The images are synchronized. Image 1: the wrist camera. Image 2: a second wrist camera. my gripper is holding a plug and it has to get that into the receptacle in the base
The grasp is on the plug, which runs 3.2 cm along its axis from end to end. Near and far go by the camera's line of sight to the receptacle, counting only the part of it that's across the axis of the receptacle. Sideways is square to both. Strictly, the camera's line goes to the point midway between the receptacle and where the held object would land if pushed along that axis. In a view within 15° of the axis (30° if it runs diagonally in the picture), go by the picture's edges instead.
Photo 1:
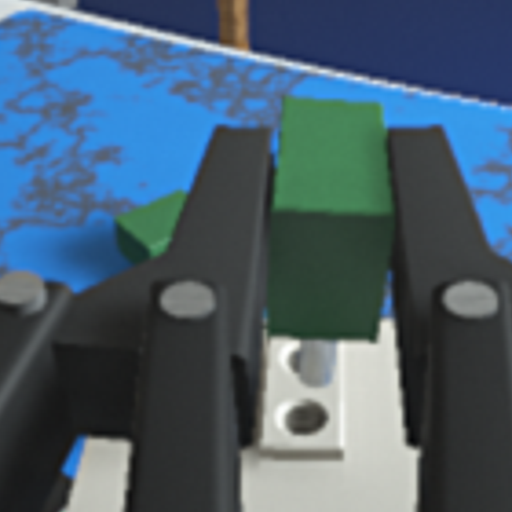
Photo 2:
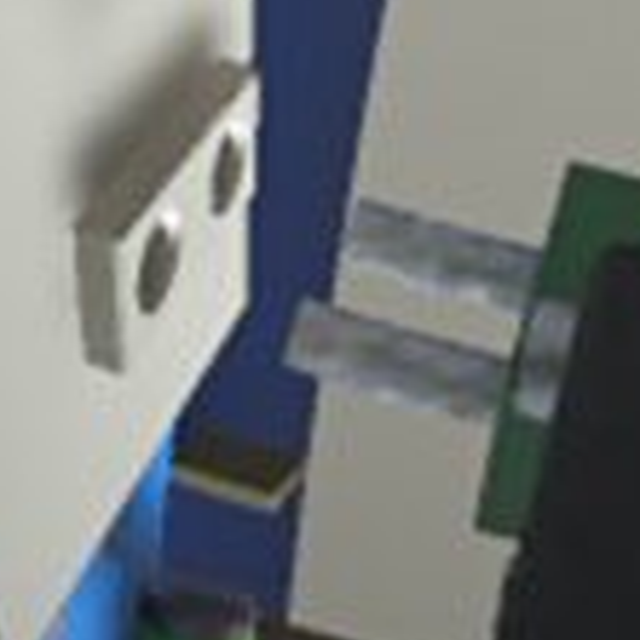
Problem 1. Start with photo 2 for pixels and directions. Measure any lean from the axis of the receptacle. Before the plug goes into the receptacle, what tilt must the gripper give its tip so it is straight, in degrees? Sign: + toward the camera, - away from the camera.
-2.6°
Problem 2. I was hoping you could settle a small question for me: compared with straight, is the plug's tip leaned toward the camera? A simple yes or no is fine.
Yes
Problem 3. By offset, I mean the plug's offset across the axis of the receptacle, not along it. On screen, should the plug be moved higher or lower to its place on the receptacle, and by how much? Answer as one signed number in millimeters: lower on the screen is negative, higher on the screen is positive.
+1.7 mm
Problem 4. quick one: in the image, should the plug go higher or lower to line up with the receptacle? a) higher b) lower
a
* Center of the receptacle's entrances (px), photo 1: (303, 386)
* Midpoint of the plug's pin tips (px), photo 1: (316, 344)
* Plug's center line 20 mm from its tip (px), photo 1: (326, 231)
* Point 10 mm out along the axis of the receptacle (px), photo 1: (301, 338)
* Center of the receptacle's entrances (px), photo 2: (195, 214)
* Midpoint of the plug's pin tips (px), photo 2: (327, 278)
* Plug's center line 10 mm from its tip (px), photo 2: (479, 323)
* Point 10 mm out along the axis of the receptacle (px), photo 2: (343, 257)
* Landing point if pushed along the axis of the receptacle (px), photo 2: (194, 239)
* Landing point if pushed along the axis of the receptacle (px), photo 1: (316, 387)
